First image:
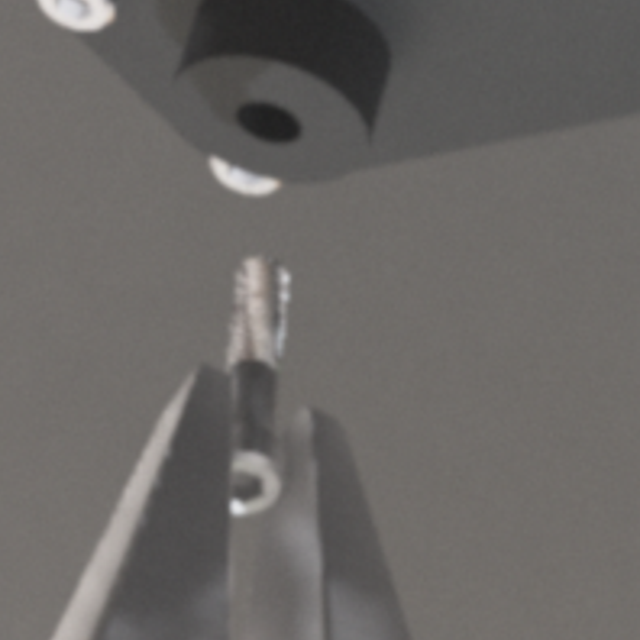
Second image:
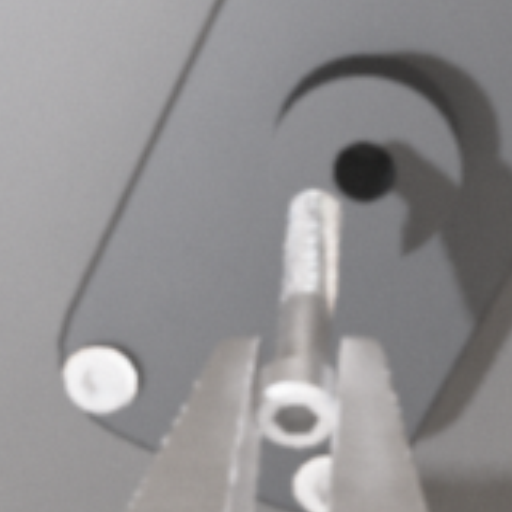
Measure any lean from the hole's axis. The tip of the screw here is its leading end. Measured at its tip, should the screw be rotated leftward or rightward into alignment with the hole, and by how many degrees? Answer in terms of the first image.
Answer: Rightward, 7°

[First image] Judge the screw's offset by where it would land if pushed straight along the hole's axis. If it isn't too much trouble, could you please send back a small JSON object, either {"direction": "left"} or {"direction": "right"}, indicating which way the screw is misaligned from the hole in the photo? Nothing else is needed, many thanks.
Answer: {"direction": "right"}

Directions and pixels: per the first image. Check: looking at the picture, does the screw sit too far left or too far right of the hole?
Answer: Too far right

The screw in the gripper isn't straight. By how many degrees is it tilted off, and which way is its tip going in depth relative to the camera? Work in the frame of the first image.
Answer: 21°, tip away from the camera

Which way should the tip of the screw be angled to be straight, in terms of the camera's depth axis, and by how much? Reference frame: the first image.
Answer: Toward the camera, 21°

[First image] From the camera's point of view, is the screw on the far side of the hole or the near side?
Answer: The far side

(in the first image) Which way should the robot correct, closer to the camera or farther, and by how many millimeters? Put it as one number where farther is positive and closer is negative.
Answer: -1.6 mm

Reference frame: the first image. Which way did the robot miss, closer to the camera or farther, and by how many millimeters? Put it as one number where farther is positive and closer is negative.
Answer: +1.6 mm
